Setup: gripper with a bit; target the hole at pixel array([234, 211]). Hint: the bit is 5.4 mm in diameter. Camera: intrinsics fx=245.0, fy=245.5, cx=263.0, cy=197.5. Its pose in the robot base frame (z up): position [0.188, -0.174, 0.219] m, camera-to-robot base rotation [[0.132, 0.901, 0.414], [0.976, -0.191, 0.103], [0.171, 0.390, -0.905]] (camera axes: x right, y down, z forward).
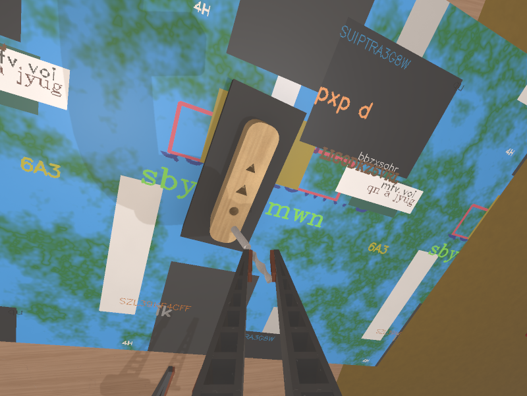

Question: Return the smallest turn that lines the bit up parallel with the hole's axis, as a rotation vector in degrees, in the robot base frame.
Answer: [16, -2, 0]
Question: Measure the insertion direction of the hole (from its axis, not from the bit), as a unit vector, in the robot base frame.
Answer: [0.00, 0.00, -1.00]
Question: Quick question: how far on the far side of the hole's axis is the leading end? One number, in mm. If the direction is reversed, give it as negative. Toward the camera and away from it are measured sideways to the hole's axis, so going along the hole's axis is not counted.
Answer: 15
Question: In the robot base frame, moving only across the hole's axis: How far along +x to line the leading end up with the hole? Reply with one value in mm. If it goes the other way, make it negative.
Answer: -15
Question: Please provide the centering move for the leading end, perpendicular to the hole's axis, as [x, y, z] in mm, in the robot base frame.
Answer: [-14.7, 2.8, 0.0]
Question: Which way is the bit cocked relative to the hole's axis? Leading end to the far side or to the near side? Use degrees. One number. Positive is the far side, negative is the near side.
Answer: -1
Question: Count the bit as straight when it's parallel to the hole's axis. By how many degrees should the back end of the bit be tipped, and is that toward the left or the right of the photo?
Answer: 16°, toward the left.
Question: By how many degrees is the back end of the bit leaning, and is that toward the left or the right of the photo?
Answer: 16°, toward the right.
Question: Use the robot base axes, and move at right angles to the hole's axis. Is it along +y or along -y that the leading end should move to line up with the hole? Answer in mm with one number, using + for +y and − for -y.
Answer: 3
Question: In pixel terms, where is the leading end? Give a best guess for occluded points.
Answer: (233, 228)
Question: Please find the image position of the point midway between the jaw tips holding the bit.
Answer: (261, 253)
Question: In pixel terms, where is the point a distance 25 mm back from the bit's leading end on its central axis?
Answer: (245, 244)
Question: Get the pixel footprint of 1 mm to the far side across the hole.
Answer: 1.1
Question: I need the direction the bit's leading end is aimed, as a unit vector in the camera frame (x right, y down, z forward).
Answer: [-0.44, -0.36, 0.82]
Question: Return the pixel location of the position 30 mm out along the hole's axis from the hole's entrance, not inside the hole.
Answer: (236, 231)
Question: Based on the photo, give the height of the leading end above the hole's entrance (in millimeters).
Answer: 1 mm
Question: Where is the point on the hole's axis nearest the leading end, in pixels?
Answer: (234, 212)
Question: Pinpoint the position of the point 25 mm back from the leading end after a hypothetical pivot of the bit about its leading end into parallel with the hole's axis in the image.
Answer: (236, 246)
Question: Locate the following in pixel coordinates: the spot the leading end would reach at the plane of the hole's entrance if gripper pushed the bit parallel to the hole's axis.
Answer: (233, 228)
